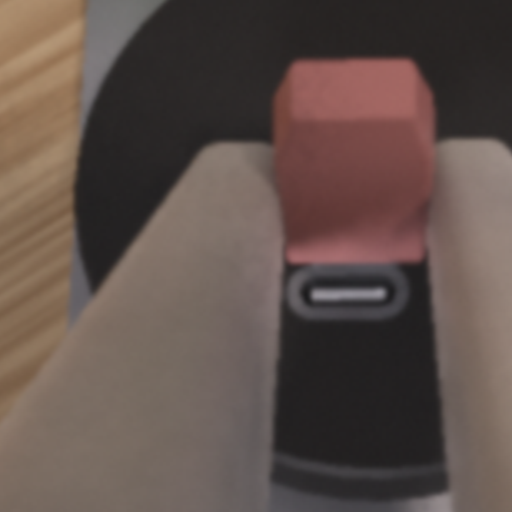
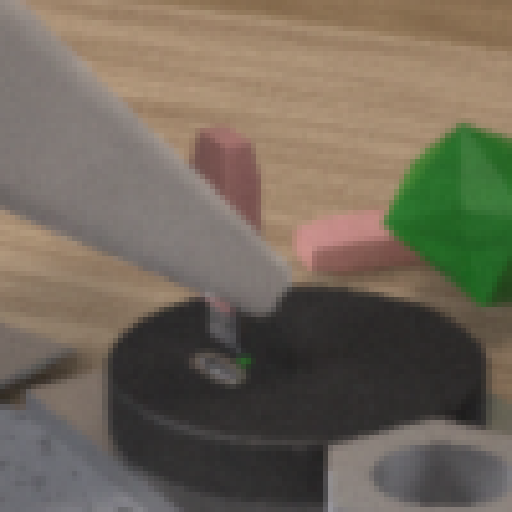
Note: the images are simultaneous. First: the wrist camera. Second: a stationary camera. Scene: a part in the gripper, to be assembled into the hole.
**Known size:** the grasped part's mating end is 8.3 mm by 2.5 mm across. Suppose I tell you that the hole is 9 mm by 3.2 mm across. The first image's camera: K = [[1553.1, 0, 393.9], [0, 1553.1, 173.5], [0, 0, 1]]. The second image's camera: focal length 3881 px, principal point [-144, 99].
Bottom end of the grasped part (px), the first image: [355, 260]
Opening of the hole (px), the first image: [348, 291]
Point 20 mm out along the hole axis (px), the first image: [345, 206]
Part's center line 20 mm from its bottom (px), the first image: [354, 168]
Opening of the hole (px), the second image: [218, 368]
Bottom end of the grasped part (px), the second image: [227, 340]
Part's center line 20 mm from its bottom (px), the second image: [226, 218]
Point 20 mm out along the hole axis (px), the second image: [216, 248]
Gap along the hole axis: 5 mm
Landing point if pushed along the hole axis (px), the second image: [228, 368]
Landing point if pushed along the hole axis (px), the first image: [356, 278]
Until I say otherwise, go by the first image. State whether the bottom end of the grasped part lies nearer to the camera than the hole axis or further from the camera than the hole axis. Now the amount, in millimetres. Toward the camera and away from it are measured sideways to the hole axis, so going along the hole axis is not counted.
1 mm further
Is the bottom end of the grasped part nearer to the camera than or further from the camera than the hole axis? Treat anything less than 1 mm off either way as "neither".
Further
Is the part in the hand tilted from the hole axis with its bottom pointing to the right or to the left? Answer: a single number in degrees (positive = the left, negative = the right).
0.0
